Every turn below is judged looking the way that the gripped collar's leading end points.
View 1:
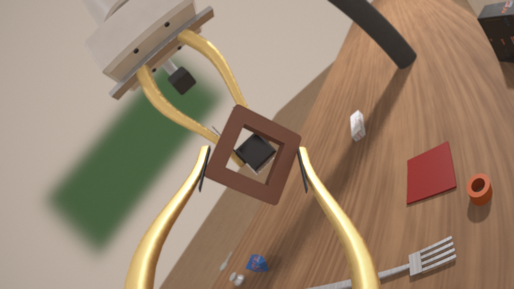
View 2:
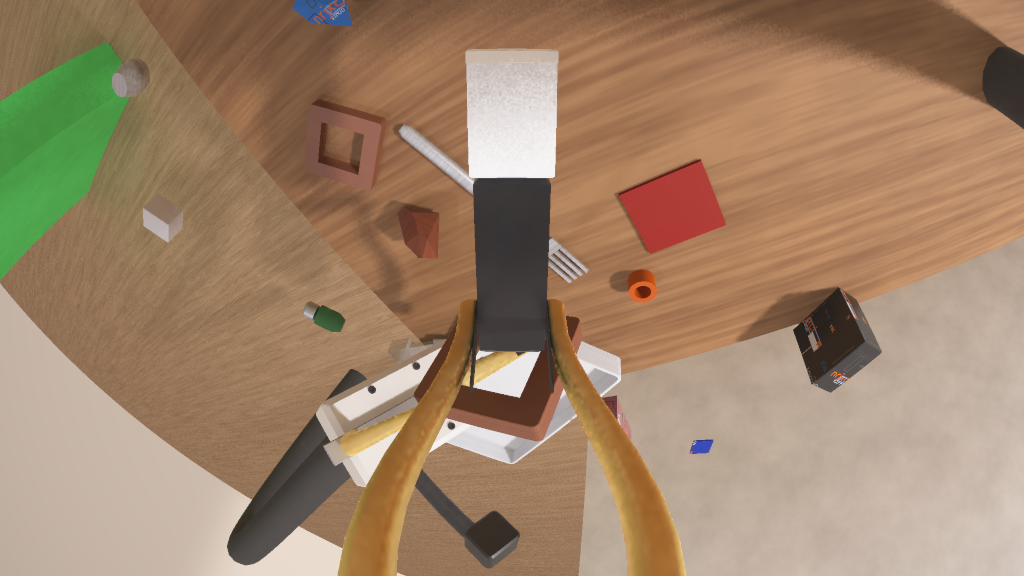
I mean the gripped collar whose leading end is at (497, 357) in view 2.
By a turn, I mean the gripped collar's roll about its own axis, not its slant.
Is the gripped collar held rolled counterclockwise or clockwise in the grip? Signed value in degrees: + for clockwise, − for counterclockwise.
22
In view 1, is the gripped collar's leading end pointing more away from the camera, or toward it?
away
